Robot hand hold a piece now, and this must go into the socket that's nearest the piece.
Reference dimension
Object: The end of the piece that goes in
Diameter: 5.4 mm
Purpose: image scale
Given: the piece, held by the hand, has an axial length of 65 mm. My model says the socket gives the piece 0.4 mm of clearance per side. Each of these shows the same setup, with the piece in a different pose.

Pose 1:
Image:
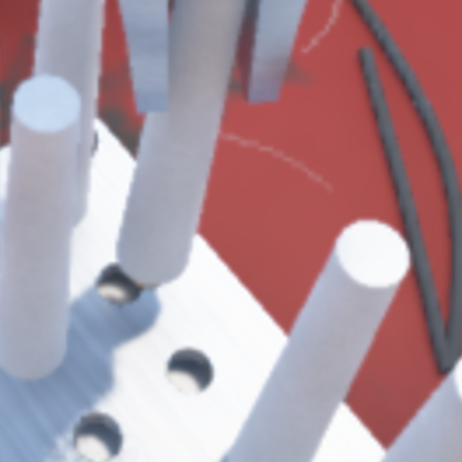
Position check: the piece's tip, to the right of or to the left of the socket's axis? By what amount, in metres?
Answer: Right, 0.0035 m
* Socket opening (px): [119, 283]
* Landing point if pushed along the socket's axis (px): [143, 291]
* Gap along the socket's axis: 0.0063 m

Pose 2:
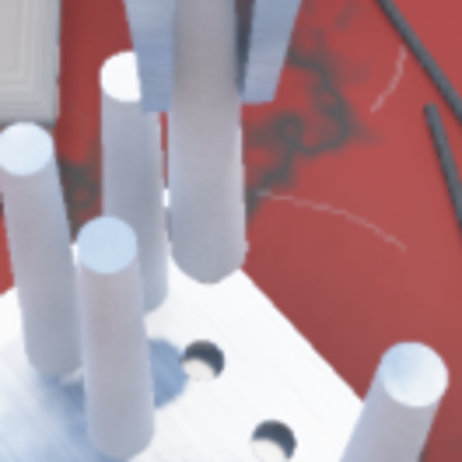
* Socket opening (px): [203, 360]
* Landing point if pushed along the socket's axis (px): [204, 338]
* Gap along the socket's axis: 0.0248 m

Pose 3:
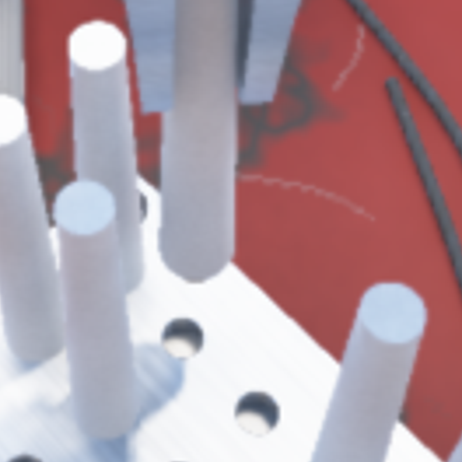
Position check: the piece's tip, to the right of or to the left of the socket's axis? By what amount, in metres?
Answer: Right, 0.0015 m
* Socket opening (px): [183, 337]
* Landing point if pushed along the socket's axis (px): [193, 338]
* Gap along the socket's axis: 0.0237 m

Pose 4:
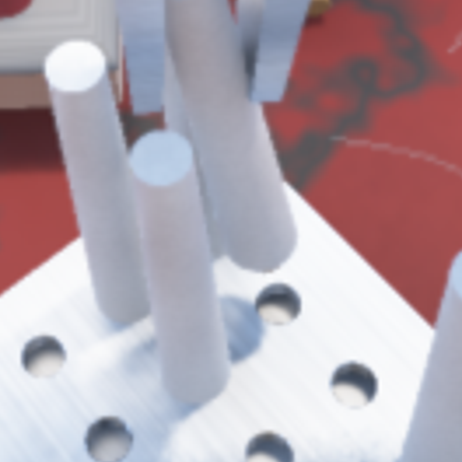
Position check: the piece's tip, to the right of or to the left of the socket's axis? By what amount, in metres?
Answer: Left, 0.0015 m
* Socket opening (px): [278, 303]
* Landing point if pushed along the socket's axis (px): [267, 302]
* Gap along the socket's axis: 0.0150 m

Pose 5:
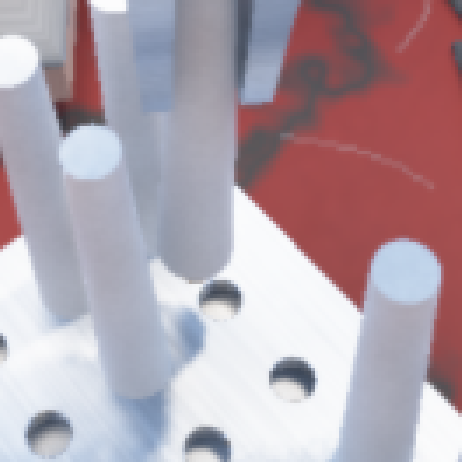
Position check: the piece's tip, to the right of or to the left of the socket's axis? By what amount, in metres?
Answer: Left, 0.0031 m
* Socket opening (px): [220, 298]
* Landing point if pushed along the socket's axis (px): [200, 311]
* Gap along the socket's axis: 0.0148 m

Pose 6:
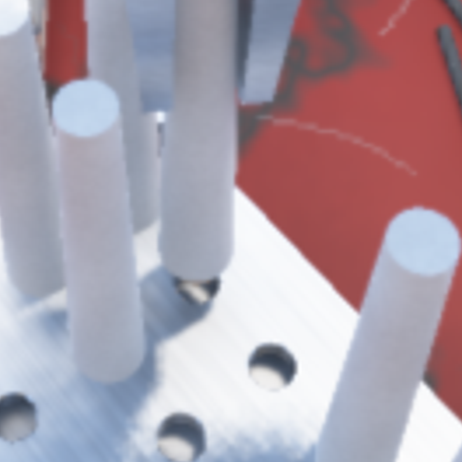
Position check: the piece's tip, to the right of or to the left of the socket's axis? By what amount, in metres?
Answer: Left, 0.0003 m
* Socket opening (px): [197, 280]
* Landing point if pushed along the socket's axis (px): [195, 281]
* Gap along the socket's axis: 0.0044 m
